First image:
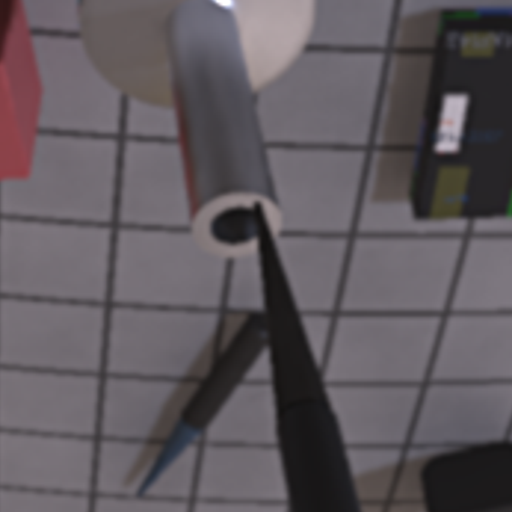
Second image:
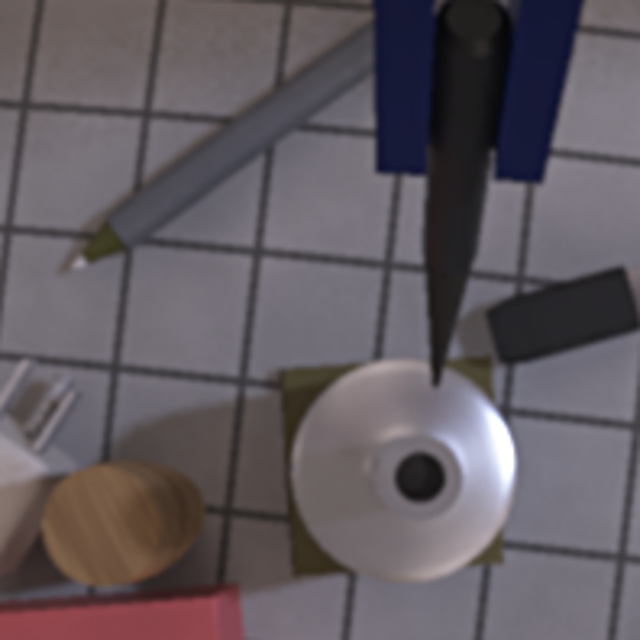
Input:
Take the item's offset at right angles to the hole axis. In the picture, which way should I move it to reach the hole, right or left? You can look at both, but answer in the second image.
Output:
left
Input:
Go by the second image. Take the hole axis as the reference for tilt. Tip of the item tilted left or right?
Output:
Right
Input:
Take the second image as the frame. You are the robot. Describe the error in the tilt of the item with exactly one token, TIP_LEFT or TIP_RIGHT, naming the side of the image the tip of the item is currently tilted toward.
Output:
TIP_RIGHT
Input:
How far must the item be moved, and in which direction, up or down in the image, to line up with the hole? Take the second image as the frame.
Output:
14 mm down
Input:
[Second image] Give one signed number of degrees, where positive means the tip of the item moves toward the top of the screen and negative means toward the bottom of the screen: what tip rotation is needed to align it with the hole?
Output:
15.1
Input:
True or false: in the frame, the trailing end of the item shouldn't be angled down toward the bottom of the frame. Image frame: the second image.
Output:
False
